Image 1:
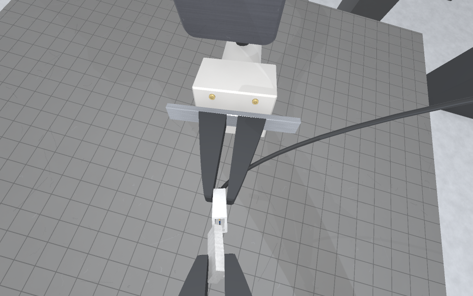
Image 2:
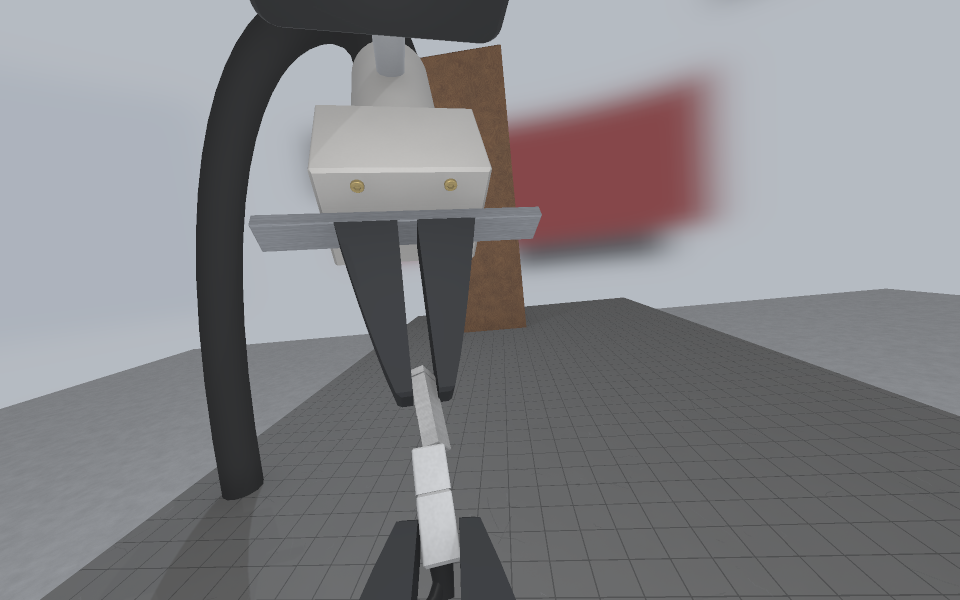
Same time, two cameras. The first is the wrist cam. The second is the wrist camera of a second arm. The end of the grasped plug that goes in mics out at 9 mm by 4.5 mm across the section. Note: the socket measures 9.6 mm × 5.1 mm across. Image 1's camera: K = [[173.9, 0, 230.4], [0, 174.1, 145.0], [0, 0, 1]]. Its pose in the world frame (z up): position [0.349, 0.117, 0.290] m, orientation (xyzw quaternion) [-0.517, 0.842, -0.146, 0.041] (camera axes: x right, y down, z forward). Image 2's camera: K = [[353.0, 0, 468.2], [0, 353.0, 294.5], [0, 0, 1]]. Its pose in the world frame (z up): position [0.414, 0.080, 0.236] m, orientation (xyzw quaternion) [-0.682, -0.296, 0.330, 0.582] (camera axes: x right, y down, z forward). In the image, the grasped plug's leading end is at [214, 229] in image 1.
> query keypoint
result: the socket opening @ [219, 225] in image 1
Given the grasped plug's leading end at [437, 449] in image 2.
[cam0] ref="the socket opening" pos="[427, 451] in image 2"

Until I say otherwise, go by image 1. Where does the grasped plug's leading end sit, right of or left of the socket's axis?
left
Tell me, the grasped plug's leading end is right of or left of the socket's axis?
left
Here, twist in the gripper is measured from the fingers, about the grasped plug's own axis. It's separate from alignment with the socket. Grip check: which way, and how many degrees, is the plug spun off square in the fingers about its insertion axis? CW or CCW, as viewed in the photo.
CW 25°
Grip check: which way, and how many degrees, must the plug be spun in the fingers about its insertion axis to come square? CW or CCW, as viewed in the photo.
CCW 25°
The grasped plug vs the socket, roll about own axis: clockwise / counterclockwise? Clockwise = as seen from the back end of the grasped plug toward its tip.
clockwise
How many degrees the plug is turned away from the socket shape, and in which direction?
25° clockwise
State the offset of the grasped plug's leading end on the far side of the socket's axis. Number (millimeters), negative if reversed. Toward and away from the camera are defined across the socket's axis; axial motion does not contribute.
2.2
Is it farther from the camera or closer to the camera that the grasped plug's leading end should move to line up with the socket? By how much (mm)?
2.2 mm closer
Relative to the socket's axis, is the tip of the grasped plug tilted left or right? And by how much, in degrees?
3° left
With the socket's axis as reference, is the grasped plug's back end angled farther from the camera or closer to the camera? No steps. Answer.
farther
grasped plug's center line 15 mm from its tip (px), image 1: [215, 258]
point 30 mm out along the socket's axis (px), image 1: [220, 289]
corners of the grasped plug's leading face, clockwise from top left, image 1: [214, 223], [221, 224], [215, 234], [207, 233]
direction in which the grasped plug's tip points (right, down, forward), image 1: [-0.12, -0.49, 0.86]
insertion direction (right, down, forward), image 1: [-0.06, -0.41, 0.91]
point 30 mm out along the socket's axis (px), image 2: [414, 349]
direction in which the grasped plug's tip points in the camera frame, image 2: [0.26, 0.74, -0.62]
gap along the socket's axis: 0.6 mm
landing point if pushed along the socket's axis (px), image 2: [437, 451]
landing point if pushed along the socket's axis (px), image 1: [214, 228]
